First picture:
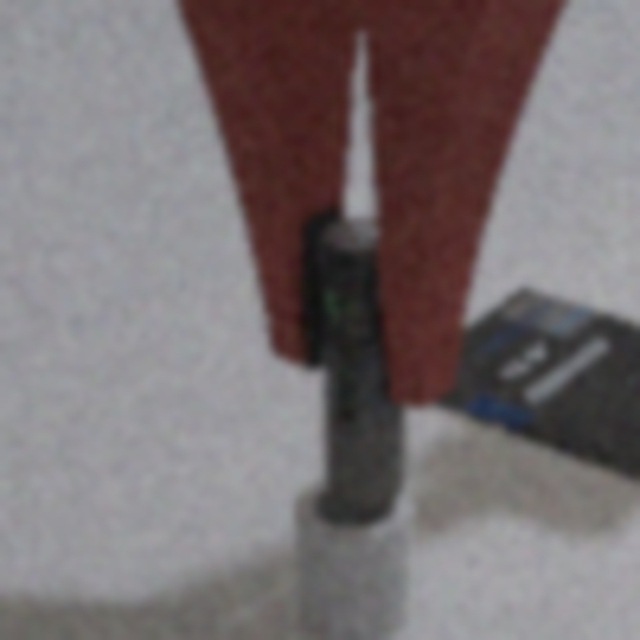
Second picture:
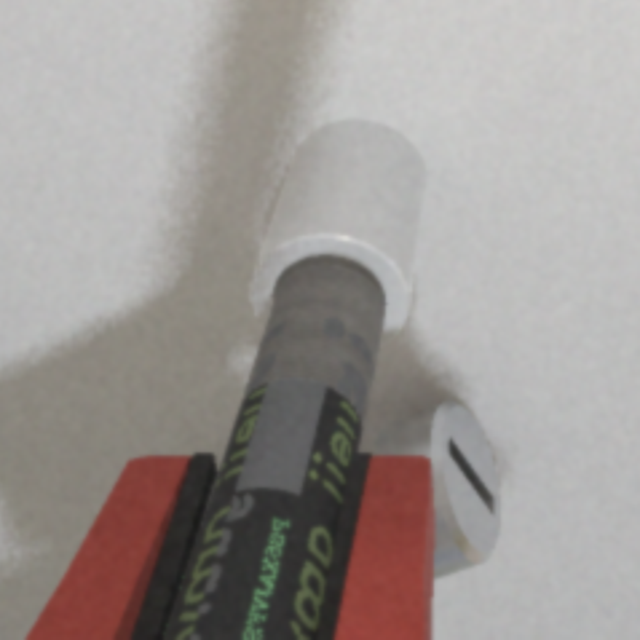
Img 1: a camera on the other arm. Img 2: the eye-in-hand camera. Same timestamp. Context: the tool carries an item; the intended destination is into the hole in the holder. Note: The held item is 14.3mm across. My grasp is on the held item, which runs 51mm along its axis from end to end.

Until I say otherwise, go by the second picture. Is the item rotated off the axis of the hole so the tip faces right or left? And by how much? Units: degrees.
Right, 1 degree
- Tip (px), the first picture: (364, 487)
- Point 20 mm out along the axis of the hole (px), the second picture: (296, 437)
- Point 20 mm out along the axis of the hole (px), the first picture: (353, 410)
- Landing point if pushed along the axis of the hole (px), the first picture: (364, 501)
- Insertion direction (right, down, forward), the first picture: [0.00, 0.91, 0.41]
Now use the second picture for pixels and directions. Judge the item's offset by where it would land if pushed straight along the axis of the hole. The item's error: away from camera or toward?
Toward the camera.
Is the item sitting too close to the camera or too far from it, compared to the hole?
Too close
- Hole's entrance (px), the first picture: (353, 505)
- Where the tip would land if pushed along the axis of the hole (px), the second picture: (335, 287)
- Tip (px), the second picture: (330, 306)
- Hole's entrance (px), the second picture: (329, 300)
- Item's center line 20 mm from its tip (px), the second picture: (293, 448)
